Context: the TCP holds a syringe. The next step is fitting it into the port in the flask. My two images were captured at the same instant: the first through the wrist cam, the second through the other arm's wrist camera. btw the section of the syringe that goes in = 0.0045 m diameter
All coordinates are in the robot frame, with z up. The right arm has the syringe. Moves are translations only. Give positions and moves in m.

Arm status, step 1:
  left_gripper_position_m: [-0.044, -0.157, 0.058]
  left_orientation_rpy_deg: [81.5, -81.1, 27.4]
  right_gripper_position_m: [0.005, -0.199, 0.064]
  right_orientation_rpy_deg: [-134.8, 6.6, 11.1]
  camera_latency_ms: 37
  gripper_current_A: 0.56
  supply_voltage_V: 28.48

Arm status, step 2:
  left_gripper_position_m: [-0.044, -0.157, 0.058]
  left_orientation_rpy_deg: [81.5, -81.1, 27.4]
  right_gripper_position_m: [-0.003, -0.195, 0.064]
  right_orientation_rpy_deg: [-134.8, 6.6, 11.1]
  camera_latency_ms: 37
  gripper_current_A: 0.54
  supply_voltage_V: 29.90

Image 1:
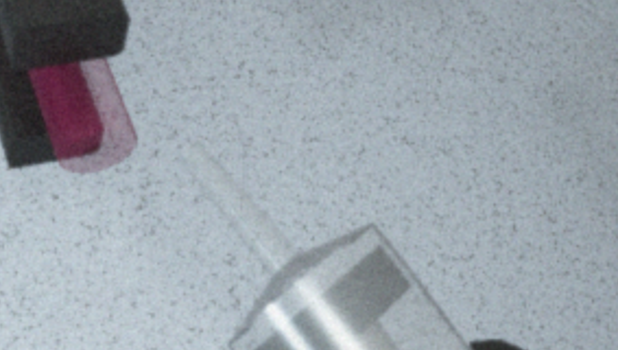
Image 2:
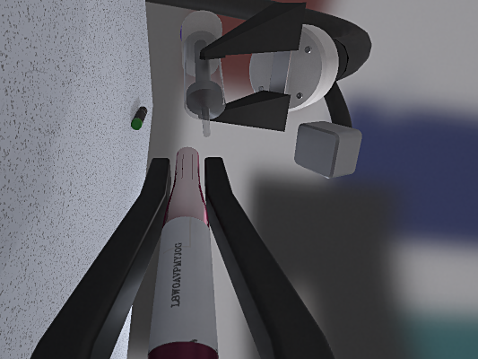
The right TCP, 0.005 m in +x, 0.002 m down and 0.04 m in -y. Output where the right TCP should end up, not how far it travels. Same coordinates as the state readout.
[0.002, -0.235, 0.062]
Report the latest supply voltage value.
29.90 V
